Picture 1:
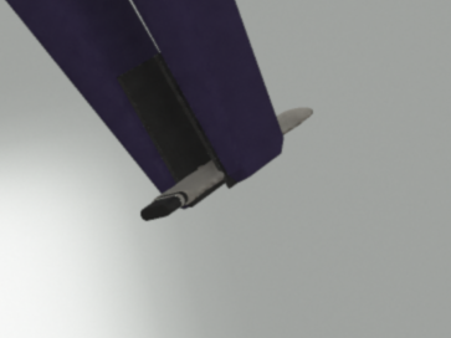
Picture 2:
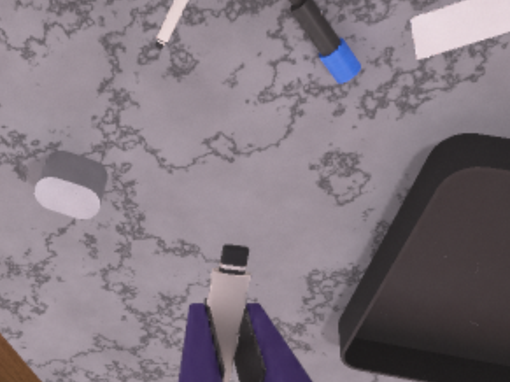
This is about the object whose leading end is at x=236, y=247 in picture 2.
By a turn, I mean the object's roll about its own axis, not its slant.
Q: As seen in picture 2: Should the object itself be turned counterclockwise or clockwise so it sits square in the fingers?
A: counterclockwise
